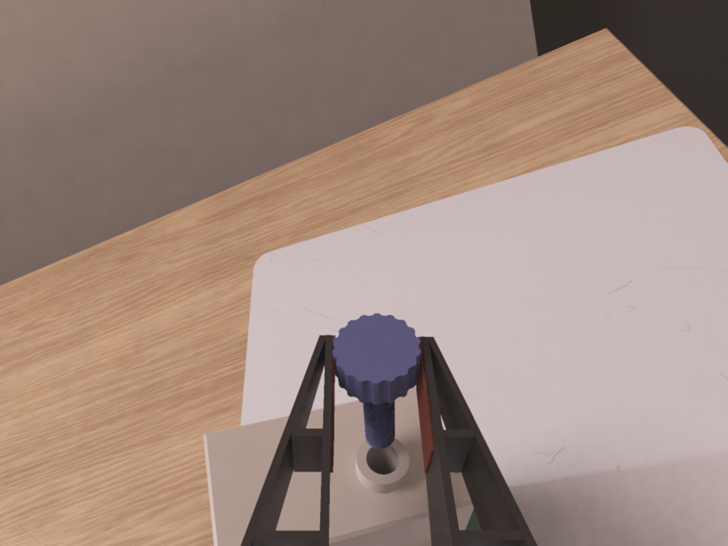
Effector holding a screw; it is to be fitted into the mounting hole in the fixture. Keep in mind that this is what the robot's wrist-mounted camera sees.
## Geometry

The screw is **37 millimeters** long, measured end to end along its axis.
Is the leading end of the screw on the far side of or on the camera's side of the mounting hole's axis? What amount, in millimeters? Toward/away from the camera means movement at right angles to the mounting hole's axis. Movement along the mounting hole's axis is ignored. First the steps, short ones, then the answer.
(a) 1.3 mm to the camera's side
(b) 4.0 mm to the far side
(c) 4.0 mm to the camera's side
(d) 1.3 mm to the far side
Leading end at (380, 435), mounting hole at (382, 458)
Gap along the axis ≈ 4.1 mm
Pushed straight in, it lands at (379, 444)
Its miss has a component of 14.0 px away from the camera
Scale that way ≈ 3.47 px/mm
Offset = 14.0 / 3.47 = 4.0 mm
Final answer: b

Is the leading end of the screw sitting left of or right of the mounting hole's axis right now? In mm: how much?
1.4 mm left

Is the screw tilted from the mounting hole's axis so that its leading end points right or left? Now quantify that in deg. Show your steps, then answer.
Leading end at (380, 435)
30 mm back along its center line: (377, 366)
If it were straight, that would be at (388, 366)
The difference has a component of 10.9 px left
At about 4.45 px/mm, that's 10.9 / 4.45 = 2.4 mm
Its rear end leans asin(2.4 / 30) = 5° that way, so its leading end points right
Final answer: 5° right
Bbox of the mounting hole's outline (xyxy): [366, 443, 399, 474]
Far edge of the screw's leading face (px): (381, 423)
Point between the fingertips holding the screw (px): (375, 348)
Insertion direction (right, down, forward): [-0.04, 0.71, 0.70]
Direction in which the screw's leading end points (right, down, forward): [0.04, 0.72, 0.70]
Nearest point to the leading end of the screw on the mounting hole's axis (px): (383, 450)
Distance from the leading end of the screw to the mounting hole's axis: 4.3 mm
